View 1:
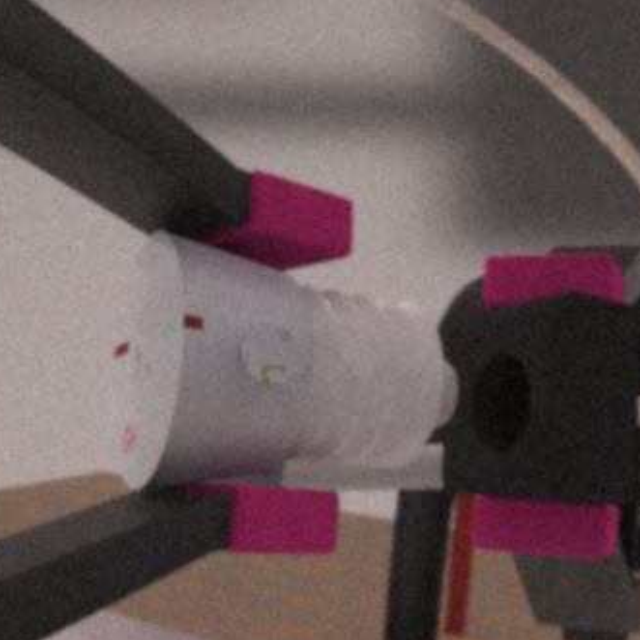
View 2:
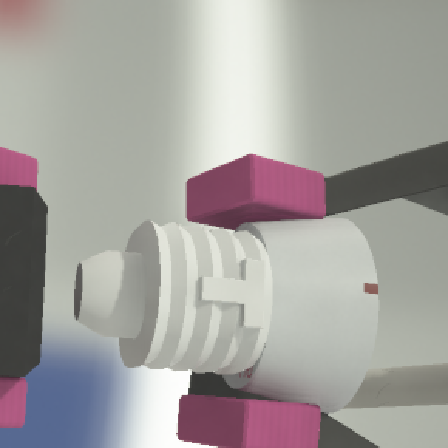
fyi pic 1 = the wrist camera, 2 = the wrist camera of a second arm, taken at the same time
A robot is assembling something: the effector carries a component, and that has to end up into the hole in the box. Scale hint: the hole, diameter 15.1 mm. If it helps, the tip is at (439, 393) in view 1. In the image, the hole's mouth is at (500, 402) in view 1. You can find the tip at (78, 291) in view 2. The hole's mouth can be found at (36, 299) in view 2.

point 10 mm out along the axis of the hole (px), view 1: (446, 395)
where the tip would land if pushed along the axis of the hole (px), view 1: (473, 398)
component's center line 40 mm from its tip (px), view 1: (194, 364)
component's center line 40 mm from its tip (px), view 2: (295, 311)
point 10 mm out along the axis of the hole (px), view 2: (91, 303)
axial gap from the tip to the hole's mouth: 6 mm
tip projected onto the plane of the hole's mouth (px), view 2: (40, 288)
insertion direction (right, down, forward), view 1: [0.96, 0.06, 0.28]
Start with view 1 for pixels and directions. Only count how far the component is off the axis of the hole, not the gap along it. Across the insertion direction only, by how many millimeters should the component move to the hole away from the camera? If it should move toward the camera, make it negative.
-7 mm
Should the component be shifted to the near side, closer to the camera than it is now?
Yes
